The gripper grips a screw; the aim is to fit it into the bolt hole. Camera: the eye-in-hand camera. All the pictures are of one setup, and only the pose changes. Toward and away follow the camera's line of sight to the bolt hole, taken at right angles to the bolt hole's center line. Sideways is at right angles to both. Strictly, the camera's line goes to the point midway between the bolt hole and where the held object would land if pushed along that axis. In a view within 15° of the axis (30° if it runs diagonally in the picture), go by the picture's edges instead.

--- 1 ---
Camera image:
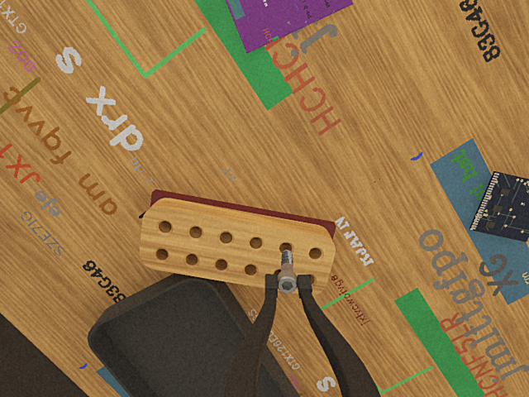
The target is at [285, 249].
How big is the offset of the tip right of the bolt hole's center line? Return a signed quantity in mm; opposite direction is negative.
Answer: 0.3

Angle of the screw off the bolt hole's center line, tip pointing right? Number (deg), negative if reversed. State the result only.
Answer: 4

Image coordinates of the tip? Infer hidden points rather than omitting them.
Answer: [287, 254]

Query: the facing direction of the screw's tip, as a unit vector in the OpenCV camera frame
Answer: [0.06, -0.39, 0.92]

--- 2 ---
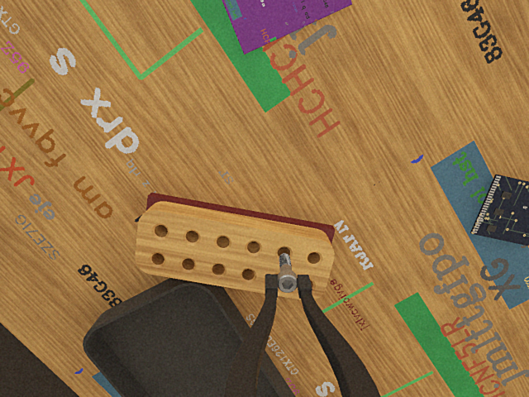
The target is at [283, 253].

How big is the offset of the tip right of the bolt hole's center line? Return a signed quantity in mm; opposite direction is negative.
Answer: 0.0

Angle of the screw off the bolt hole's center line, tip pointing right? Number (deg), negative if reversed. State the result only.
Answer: 0

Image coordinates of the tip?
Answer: [284, 258]

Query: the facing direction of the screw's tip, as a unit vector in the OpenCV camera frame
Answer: [0.00, -0.29, 0.96]

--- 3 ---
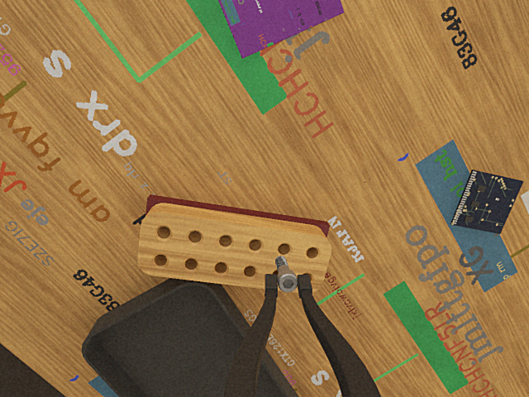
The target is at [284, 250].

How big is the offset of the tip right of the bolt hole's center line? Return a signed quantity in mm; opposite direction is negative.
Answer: -5.0

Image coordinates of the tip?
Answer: [280, 260]

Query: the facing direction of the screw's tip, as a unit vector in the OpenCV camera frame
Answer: [-0.09, -0.22, 0.97]

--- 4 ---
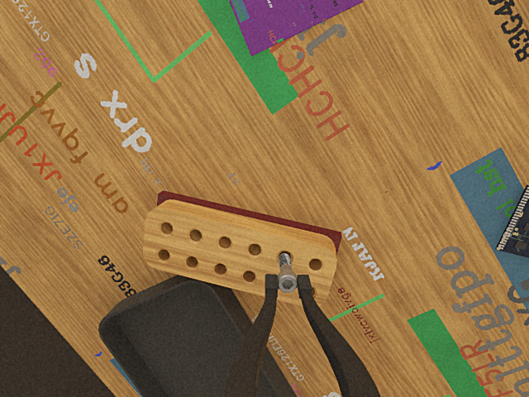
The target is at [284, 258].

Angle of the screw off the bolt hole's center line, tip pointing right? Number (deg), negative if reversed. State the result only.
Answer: -8

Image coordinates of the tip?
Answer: [284, 258]

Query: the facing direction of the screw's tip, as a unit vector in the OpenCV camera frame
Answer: [0.00, -0.29, 0.96]

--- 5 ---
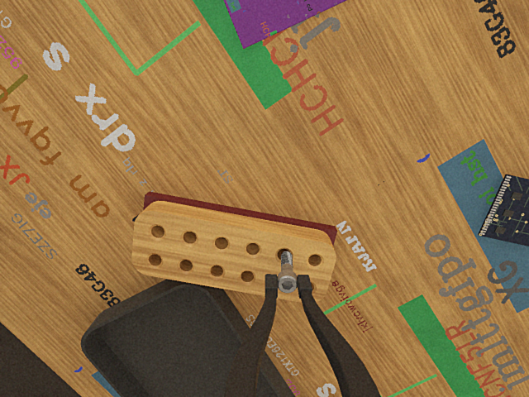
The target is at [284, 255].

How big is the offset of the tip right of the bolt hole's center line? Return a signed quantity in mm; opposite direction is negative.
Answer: 1.7

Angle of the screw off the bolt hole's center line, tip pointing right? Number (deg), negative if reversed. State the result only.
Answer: 2

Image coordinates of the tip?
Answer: [286, 256]

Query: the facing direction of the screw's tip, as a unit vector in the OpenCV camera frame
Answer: [0.05, -0.35, 0.94]

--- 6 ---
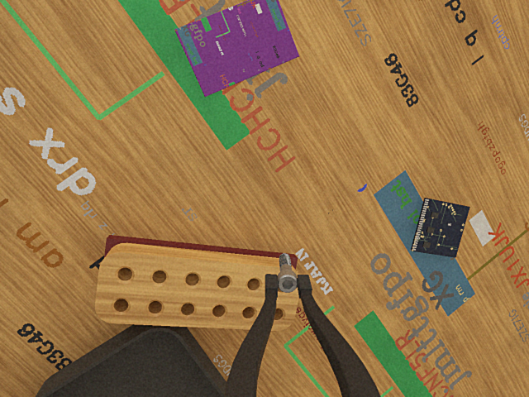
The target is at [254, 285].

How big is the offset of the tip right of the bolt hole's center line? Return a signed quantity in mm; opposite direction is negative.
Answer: 28.6

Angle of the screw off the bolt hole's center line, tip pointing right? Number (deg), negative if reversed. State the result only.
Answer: 14

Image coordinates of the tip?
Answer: [284, 258]

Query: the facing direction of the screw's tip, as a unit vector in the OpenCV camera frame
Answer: [0.00, -0.29, 0.96]
